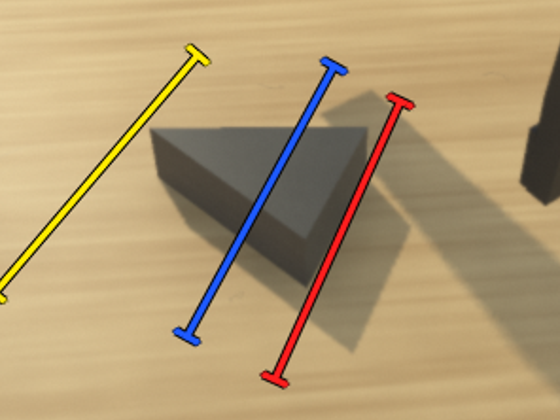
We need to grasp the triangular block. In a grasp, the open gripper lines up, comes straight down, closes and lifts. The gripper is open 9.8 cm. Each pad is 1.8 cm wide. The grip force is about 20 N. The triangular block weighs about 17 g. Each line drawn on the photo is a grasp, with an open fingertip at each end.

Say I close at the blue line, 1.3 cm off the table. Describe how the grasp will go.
It's held firmly, and lifts cleanly.
